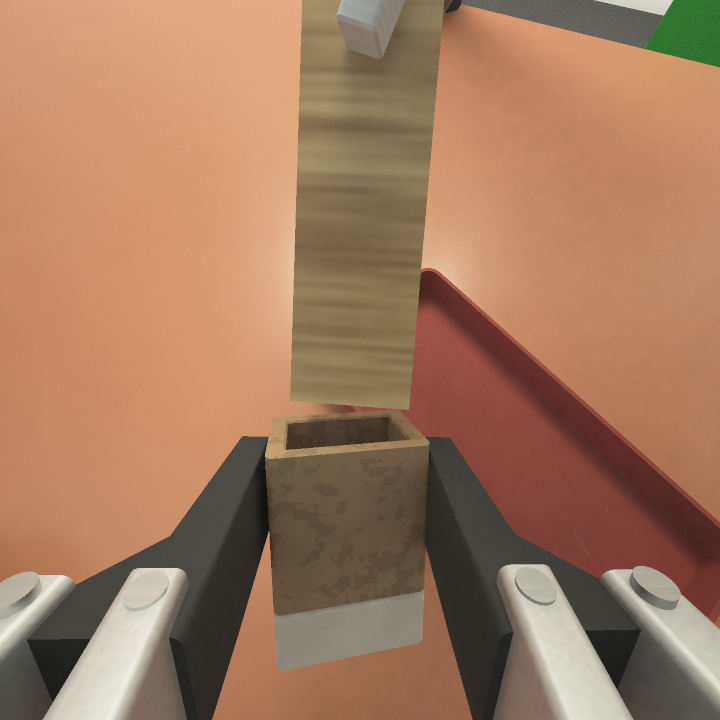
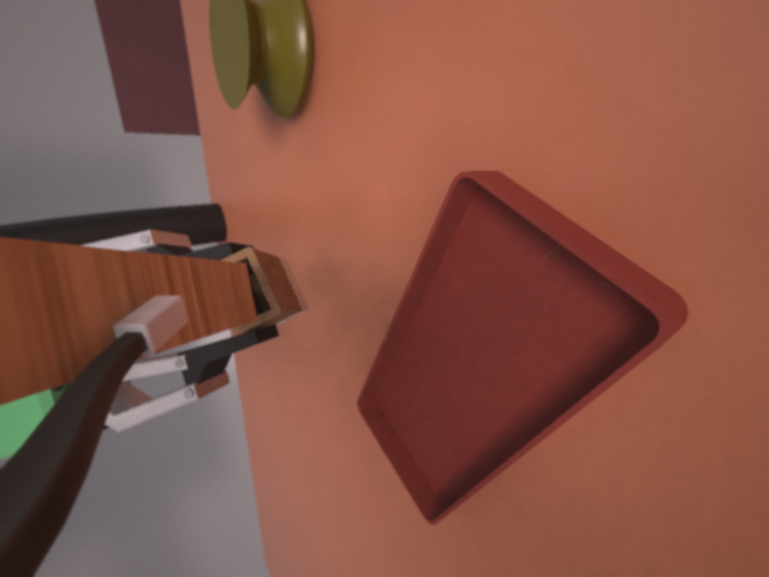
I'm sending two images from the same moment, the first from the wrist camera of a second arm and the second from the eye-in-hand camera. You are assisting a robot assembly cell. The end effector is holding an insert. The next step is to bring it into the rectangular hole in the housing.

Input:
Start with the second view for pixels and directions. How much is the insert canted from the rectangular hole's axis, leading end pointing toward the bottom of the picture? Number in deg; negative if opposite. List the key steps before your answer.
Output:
Leading end at (235,294)
50 mm back along its center line: (162,303)
If it were straight, that would be at (155,293)
The difference has a component of 9.2 px toward the bottom of the picture
At about 3.44 px/mm, that's 9.2 / 3.44 = 2.7 mm
Its rear end leans asin(2.7 / 50) = 3° that way, so its leading end points toward the top of the picture
Final answer: -3
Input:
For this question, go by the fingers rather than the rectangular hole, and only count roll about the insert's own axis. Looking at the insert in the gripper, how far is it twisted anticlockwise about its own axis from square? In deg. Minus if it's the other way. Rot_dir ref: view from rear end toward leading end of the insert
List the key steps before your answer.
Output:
Across its leading end, its midline runs from (229,266) to (241,323)
Square in the fingers, that would run from (234,265) to (235,323)
So it's rolled about 10° anticlockwise
Final answer: 10
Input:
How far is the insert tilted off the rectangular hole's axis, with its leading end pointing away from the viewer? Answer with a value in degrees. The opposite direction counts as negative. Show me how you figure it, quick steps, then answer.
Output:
Leading end at (235,294)
50 mm back along its center line: (162,303)
If it were straight, that would be at (155,293)
The difference has a component of 7.0 px toward the viewer
At about 3.35 px/mm, that's 7.0 / 3.35 = 2.1 mm
Its rear end leans asin(2.1 / 50) = 2° that way, so its leading end points away from the viewer
Final answer: 2
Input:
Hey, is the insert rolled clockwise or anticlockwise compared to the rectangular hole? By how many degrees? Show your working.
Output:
Across its leading end, its midline runs from (229,266) to (241,323)
Matched to the rectangular hole, that would run from (222,268) to (247,320)
So it's rolled about 15° clockwise
Final answer: clockwise, 15°
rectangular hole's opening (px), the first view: (343,429)
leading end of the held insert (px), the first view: (351,396)
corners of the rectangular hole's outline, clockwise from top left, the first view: (287,421), (388,414), (408,438), (285,449)
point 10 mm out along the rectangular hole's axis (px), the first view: (343,388)
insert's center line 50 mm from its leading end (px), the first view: (365,164)
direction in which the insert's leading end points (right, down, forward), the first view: [-0.06, 0.99, 0.15]
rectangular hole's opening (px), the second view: (243,290)
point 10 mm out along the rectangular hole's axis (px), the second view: (232,290)
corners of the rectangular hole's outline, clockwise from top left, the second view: (215,272), (246,257), (270,309), (239,324)
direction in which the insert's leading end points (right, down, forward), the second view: [0.00, -0.03, 1.00]
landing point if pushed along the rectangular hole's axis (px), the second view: (243,294)
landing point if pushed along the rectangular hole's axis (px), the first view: (352,430)
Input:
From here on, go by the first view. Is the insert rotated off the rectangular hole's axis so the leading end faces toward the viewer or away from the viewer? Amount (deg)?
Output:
toward, 1°
